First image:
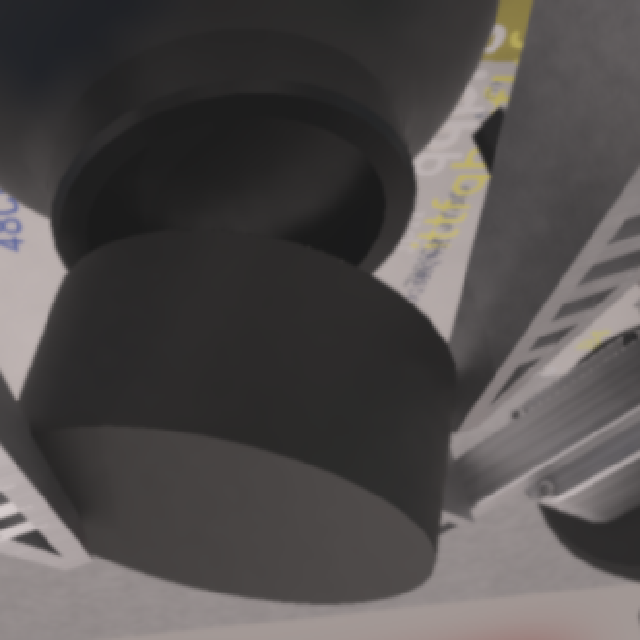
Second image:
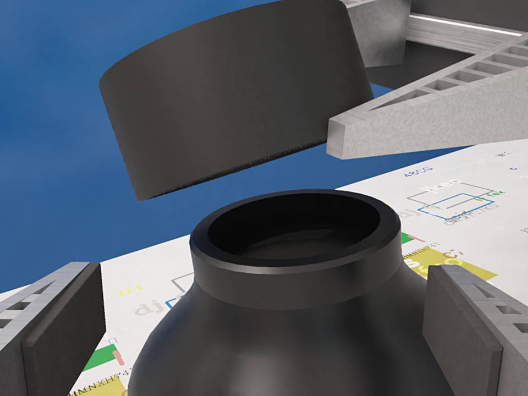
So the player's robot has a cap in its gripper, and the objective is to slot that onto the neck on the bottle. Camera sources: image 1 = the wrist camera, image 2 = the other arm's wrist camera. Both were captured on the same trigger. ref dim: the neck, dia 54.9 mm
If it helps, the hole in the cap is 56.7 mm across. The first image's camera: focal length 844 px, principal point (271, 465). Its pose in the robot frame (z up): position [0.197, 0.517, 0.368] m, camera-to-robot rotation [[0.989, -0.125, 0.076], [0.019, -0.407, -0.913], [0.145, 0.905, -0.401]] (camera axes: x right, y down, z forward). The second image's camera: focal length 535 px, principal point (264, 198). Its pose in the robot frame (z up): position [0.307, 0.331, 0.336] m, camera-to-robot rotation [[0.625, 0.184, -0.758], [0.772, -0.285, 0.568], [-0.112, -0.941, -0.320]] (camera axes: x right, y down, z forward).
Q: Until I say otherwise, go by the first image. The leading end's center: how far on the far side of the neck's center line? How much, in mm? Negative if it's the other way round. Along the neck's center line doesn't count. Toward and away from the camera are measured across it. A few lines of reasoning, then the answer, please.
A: The first image: leading end at (253, 365), neck at (238, 234)
The second image: leading end at (259, 163), neck at (292, 221)
Let g be the gap along the axis, d the offset away from the first image's camera, and s the offset to the right in the first image
s ≈ -1.0 mm
In the first image it looks 19.1 mm out along the axis: 0.78 g + 0.63 d = 19.1
In the second image it looks 14.8 mm out along the axis: 0.93 g - 0.26 d - 0.26 s = 14.8
Solving: g = 17.9 mm, d = 8.1 mm
=> +8.1
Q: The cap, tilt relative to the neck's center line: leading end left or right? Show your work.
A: Leading end at (253, 365)
20 mm back along its center line: (225, 484)
If it were straight, that would be at (272, 485)
The difference has a component of 46.2 px left
At about 7.05 px/mm, that's 46.2 / 7.05 = 6.6 mm
Its tail end leans asin(6.6 / 20) = 19° that way, so its leading end points right
=> right
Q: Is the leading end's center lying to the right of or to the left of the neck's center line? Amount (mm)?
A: left, 1.0 mm
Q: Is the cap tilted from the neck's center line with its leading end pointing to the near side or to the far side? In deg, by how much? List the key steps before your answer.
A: If it were straight, the cap would be seen about 60° from end-on
It's seen about 59° from end-on
Its tail end leans 60 - 59 = 1° to the near side, so its leading end points to the far side
=> far side, 1°
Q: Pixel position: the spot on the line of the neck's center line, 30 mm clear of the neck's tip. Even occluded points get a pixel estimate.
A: (267, 409)
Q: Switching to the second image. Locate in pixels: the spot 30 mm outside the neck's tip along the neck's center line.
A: (281, 107)
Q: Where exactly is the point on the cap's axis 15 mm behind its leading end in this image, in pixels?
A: (240, 103)
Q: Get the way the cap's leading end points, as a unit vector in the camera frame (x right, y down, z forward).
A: [0.31, 0.95, 0.05]
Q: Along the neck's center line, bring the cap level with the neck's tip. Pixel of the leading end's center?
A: (267, 231)
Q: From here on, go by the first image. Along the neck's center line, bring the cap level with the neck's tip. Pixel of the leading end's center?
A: (237, 269)
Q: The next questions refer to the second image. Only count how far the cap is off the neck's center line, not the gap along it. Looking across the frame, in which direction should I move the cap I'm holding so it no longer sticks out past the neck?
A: To the right.
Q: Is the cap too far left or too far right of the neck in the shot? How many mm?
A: Left, 6.7 mm
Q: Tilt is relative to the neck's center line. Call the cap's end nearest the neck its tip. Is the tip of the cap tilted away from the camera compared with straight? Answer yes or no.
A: no
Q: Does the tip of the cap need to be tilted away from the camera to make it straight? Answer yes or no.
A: yes
